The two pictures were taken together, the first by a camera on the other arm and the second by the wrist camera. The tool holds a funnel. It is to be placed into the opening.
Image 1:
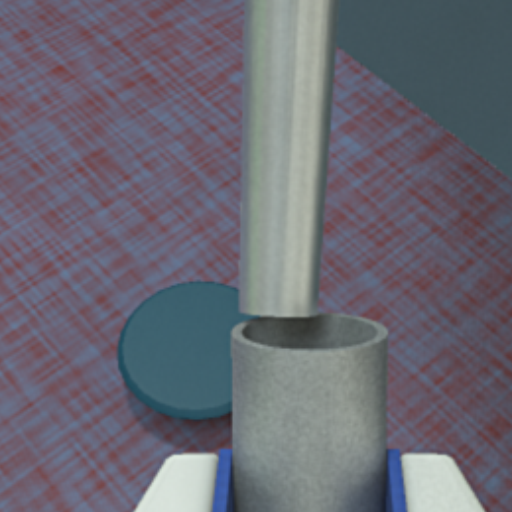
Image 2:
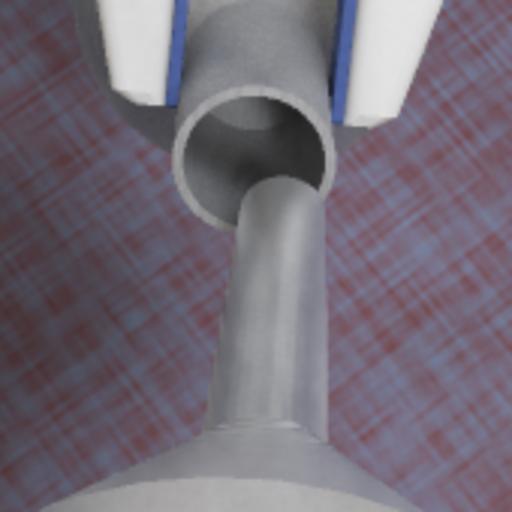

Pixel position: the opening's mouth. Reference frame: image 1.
(309, 331)

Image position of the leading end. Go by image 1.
(278, 312)

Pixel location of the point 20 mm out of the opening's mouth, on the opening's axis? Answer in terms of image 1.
(309, 176)

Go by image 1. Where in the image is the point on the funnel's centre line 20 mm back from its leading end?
(284, 163)

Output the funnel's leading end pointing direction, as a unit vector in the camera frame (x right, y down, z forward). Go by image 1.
[-0.04, 1.00, -0.03]

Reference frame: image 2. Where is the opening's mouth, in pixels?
(254, 162)

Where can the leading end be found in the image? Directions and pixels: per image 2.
(282, 212)

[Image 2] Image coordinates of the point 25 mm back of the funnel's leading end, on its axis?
(273, 333)

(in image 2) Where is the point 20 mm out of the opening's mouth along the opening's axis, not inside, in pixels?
(254, 231)

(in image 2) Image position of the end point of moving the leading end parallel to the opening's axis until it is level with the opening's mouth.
(282, 209)

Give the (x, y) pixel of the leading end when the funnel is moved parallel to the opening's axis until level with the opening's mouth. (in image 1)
(278, 319)

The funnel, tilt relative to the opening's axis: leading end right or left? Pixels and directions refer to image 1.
left

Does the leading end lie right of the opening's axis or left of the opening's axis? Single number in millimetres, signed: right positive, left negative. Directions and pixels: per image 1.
-4.1

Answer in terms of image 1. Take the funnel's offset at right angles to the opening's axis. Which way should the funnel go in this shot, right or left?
It should go right.

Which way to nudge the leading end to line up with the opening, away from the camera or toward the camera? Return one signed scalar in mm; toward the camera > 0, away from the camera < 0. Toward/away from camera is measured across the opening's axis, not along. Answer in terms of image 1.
+5.9

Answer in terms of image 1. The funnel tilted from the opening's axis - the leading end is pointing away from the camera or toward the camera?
toward
